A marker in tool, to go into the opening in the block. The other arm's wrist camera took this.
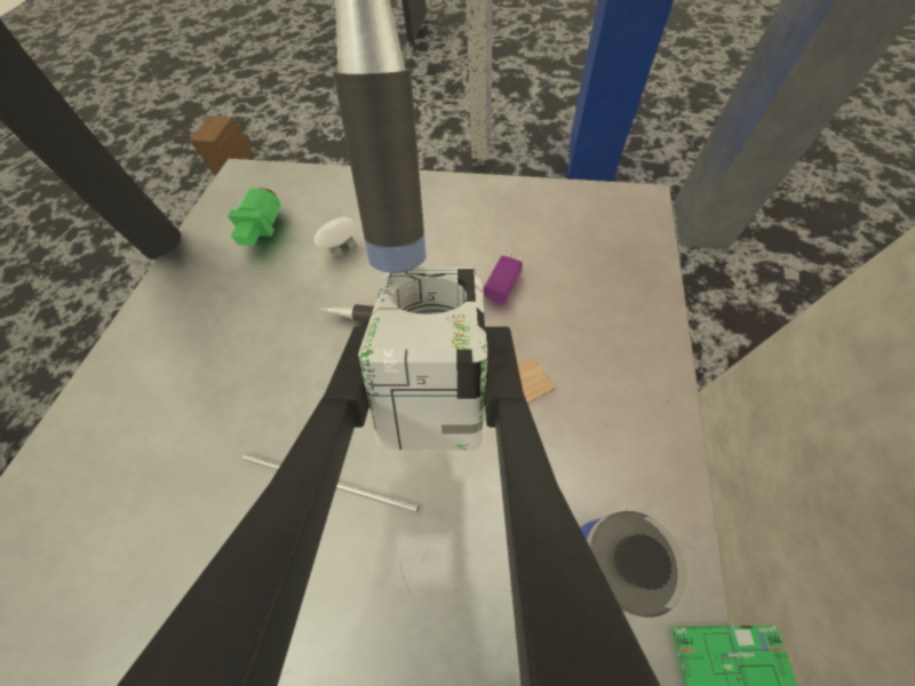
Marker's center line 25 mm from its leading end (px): (386, 173)

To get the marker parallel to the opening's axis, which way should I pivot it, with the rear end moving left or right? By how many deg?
1 degree right

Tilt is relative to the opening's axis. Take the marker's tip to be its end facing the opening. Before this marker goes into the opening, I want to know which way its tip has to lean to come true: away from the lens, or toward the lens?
Toward the lens
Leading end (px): (398, 260)
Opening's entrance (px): (429, 291)

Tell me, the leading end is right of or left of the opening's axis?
Left

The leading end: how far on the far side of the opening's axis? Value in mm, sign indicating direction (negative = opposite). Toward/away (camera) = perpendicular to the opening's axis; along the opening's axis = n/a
10.0

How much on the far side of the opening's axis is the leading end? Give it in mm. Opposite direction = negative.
10.0
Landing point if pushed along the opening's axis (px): (399, 277)
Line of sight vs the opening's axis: 60 degrees
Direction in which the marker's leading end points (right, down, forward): [0.02, 0.78, 0.63]
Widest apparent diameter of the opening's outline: 74 px
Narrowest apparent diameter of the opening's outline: 37 px
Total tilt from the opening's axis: 2 degrees
